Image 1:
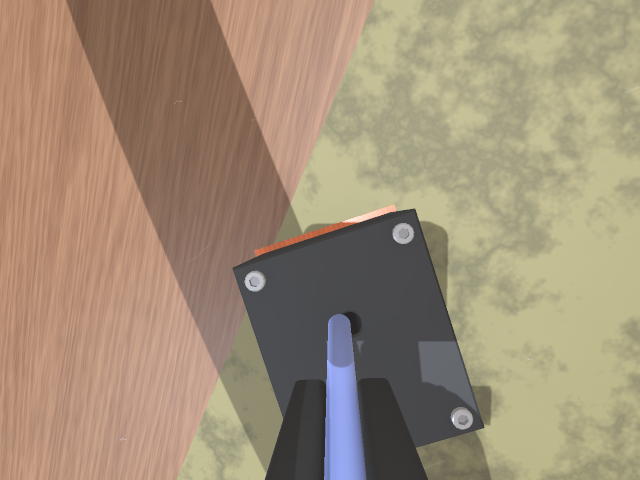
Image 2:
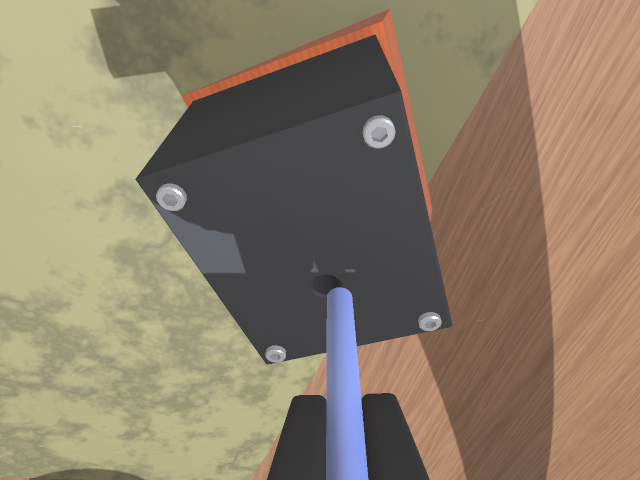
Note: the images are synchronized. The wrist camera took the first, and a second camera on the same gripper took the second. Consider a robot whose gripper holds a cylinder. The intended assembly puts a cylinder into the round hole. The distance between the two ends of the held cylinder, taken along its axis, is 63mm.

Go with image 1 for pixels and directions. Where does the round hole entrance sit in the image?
(350, 324)
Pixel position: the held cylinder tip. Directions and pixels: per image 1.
(339, 324)
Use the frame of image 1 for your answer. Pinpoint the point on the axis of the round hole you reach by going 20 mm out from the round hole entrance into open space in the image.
(354, 349)
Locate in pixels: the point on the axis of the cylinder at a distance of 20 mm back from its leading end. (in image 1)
(340, 365)
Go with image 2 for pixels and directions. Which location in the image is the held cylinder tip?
(339, 297)
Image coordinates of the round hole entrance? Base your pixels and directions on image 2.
(326, 286)
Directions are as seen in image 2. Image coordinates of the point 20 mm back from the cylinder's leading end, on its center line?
(342, 358)
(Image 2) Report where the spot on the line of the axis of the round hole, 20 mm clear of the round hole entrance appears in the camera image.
(326, 355)
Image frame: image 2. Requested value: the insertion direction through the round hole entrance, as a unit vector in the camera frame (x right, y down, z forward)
[0.01, -0.62, 0.79]
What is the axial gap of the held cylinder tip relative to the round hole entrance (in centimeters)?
0.3 cm
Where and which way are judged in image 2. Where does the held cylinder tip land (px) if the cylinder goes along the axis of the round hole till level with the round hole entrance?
(339, 288)
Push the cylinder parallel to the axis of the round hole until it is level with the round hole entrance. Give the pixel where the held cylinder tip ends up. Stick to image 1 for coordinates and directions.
(339, 321)
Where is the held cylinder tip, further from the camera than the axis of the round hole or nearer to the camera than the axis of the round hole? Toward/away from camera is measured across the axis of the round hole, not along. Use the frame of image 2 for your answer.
further
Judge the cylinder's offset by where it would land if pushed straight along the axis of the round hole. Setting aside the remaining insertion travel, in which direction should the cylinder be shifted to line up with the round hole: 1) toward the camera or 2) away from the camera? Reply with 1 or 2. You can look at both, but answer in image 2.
1
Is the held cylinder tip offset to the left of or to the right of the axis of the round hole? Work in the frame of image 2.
right
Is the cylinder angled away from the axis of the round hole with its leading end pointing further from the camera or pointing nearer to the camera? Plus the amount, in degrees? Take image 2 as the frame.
further, 10°
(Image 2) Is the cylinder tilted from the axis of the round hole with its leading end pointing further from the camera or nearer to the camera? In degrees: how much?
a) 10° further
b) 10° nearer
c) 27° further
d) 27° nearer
a
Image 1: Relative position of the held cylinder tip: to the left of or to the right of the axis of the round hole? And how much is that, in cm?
left, 0.3 cm
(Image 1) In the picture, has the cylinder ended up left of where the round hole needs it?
Yes
